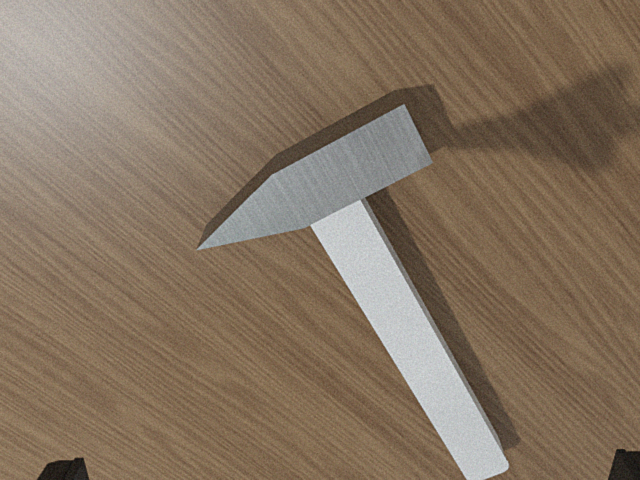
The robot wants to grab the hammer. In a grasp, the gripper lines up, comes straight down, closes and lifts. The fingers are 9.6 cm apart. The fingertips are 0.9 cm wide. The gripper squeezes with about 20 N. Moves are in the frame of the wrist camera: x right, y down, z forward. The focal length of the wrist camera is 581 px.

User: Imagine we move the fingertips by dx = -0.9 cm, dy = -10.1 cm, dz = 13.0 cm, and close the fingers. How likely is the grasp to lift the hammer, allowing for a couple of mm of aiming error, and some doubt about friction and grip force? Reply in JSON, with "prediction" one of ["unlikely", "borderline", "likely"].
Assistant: {"prediction": "unlikely"}

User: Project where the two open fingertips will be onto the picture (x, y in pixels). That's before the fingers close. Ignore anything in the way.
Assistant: (192, 99) and (427, 95)

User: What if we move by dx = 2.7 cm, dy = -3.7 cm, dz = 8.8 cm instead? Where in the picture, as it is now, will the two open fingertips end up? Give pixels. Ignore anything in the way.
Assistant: (273, 256) and (559, 252)

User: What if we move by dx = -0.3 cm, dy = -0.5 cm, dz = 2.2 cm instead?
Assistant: (113, 409) and (545, 402)

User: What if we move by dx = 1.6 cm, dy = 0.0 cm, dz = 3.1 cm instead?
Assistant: (208, 421) and (612, 415)
